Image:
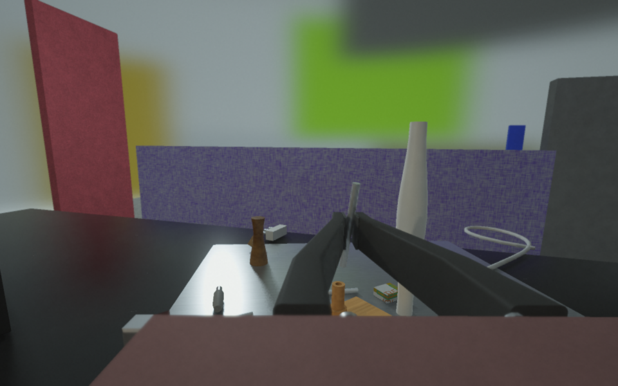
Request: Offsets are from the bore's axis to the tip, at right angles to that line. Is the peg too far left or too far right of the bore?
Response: right

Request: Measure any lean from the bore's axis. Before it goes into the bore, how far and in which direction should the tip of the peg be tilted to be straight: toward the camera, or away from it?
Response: 9° toward the camera

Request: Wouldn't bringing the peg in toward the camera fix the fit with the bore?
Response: No

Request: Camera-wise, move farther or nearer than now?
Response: Farther

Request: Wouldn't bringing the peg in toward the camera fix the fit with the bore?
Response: No

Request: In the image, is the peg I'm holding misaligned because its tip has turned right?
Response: No

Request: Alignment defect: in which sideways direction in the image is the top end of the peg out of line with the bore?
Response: Right
